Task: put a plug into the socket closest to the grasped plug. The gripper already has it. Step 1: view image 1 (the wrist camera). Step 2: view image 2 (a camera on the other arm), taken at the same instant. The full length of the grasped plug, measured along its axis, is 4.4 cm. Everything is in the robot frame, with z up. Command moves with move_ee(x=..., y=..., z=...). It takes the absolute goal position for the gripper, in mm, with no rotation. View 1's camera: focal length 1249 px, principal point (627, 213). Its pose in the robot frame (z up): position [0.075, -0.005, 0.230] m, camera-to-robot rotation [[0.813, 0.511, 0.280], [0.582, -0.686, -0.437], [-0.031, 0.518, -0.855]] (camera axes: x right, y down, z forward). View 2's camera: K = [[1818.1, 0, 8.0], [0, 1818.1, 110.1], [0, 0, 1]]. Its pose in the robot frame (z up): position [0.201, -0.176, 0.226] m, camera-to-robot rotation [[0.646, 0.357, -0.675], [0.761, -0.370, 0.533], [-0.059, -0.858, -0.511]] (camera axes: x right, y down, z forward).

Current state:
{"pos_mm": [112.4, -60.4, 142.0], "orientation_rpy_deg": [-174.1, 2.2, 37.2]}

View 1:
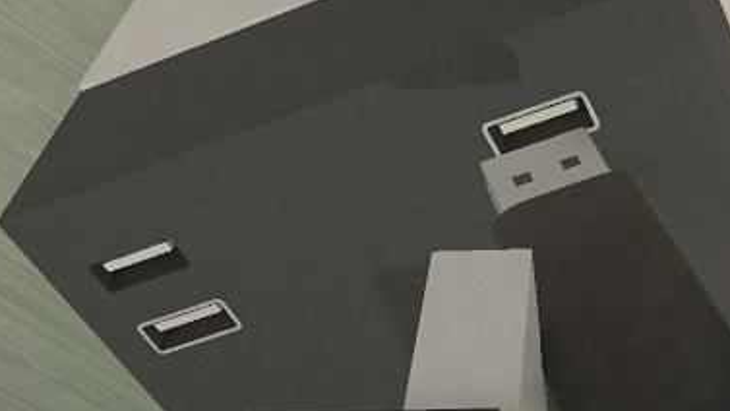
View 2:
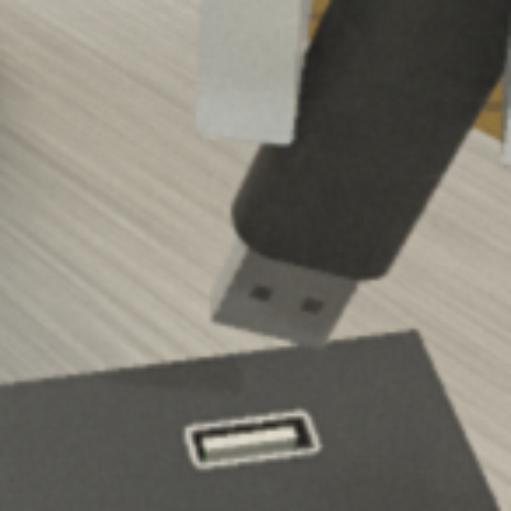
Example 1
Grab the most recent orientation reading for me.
[-174.1, 2.2, 37.2]

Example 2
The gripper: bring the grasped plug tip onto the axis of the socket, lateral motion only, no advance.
move_ee(x=114.5, y=-64.0, z=141.6)
